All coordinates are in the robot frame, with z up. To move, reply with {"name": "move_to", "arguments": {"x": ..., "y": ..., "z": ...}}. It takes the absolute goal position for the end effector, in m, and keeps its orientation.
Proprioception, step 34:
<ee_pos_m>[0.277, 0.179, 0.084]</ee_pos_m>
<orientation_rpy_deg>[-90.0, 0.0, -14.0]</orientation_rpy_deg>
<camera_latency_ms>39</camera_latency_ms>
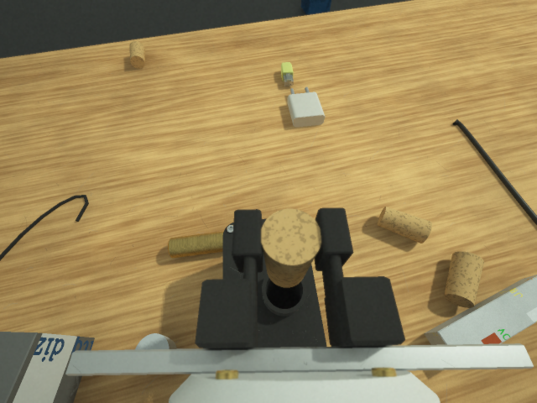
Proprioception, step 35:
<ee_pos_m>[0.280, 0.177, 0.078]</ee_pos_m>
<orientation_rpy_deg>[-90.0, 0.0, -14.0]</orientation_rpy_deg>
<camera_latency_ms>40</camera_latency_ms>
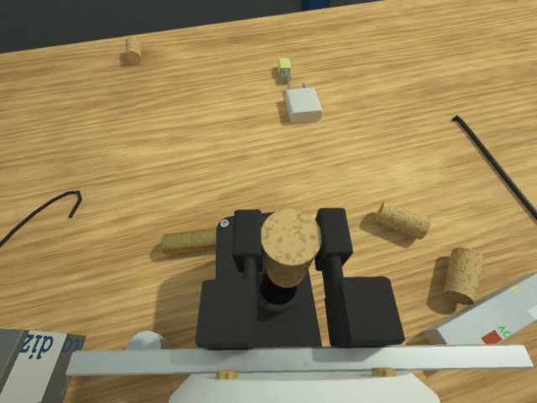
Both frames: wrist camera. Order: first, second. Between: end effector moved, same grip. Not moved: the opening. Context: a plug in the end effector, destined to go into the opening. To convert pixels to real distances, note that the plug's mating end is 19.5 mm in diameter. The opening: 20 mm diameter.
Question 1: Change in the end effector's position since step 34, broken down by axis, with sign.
[0.003, -0.002, -0.006]

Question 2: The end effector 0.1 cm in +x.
{"name": "move_to", "arguments": {"x": 0.281, "y": 0.177, "z": 0.078}}
